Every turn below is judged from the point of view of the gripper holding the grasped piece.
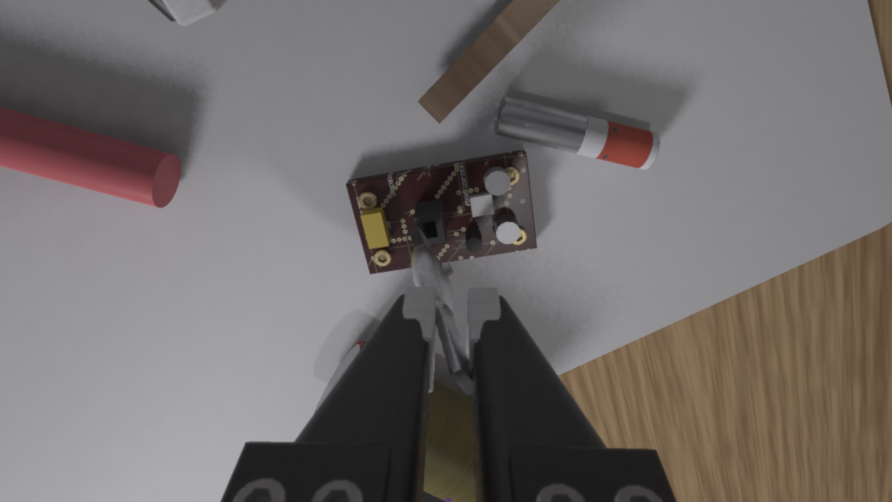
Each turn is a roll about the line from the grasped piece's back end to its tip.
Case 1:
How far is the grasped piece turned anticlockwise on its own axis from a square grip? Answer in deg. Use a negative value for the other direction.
31
